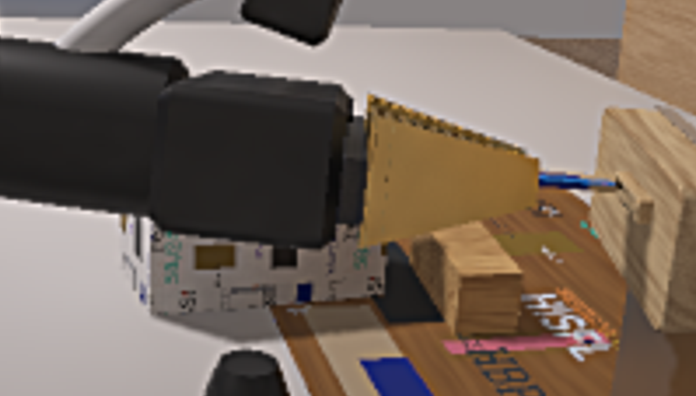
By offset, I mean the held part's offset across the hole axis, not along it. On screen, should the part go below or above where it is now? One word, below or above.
below

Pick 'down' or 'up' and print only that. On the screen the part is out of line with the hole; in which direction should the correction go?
down
